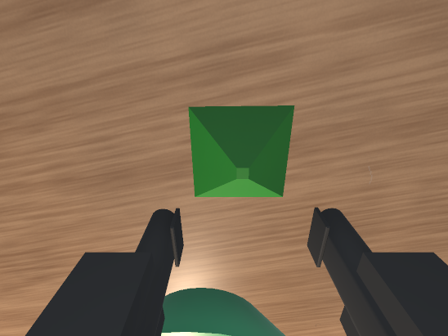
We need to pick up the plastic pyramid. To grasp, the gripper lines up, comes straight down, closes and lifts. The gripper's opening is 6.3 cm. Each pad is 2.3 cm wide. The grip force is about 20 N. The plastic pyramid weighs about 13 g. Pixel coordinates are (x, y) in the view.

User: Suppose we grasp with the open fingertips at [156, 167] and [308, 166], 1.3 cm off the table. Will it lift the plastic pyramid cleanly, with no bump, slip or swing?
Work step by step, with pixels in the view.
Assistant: Way in: clear.
The fingers overlap it by 0.6 cm from their tips.
They meet a corner or a slope.
That's too steep for friction to hold.
Answer: No
